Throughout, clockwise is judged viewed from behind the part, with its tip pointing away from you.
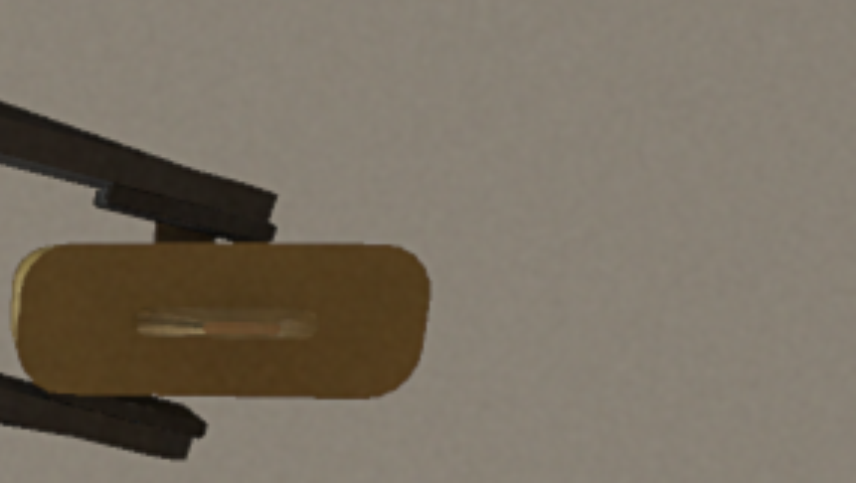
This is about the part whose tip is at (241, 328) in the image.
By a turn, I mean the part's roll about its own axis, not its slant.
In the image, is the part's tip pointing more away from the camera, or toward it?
toward
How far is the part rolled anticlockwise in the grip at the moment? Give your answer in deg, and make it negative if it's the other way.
-14
